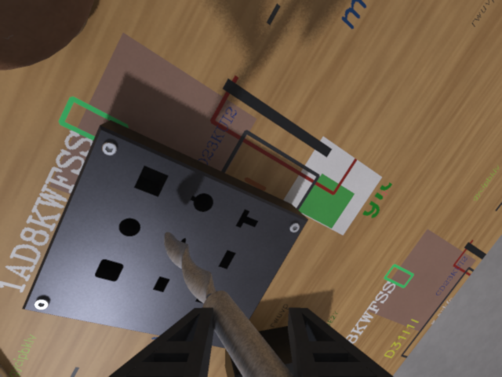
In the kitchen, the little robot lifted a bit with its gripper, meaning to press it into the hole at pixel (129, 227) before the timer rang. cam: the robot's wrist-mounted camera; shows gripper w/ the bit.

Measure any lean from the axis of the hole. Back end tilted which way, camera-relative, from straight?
Toward the camera.
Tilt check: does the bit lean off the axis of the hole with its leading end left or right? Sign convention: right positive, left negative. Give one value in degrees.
-16
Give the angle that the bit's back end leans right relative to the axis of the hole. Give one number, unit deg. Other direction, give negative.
16
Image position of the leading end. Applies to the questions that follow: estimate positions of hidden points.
[170, 239]
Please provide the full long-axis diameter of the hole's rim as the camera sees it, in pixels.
22
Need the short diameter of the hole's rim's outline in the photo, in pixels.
18
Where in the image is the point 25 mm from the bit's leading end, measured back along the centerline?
[198, 278]
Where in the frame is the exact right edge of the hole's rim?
[140, 228]
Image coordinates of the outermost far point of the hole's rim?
[128, 236]
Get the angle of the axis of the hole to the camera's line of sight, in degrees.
26
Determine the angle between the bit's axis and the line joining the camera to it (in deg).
31
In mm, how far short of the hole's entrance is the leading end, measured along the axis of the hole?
12 mm
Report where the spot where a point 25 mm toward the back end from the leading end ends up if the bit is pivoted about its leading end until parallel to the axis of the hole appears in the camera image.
[171, 285]
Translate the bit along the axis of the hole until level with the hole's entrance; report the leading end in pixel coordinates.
[170, 224]
